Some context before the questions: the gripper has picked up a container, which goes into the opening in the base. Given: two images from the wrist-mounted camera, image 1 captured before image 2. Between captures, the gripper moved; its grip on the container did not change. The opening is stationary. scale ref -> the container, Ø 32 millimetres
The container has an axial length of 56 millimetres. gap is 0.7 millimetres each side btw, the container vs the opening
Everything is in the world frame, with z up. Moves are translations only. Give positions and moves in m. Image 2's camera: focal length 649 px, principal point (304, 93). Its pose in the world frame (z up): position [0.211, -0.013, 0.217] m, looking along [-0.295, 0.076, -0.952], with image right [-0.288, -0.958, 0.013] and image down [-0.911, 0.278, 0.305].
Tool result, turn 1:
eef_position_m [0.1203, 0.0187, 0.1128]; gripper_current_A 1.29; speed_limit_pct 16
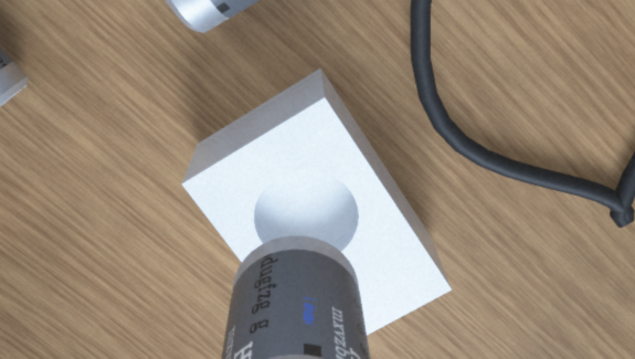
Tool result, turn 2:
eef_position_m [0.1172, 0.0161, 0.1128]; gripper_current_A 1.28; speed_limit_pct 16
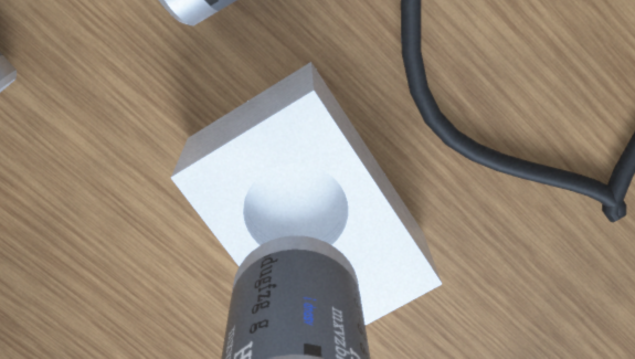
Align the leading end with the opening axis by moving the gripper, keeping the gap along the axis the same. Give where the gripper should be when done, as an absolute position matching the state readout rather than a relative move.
[0.1172, 0.0161, 0.1128]
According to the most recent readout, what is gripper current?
1.28 A
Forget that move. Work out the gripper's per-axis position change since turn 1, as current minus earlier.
[-0.0031, -0.0026, 0.0000]
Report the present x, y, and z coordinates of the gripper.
[0.1172, 0.0161, 0.1128]
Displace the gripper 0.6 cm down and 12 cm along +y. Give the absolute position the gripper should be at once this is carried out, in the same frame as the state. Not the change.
[0.1172, 0.1361, 0.1068]
